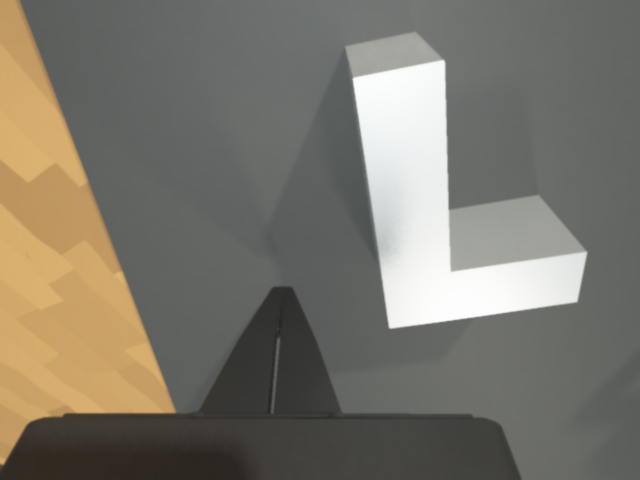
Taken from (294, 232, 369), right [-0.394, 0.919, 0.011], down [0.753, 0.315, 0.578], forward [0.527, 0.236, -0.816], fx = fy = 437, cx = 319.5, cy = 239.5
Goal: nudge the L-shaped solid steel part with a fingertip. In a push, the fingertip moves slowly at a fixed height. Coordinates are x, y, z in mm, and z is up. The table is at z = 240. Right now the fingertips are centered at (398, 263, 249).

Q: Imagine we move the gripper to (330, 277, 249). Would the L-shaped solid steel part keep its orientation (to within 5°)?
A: No

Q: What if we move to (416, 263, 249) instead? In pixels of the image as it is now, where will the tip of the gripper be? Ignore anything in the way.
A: (266, 323)

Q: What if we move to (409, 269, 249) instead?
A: (288, 315)

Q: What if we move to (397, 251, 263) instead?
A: (248, 307)

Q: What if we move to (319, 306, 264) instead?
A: (534, 170)

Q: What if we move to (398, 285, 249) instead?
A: (338, 307)
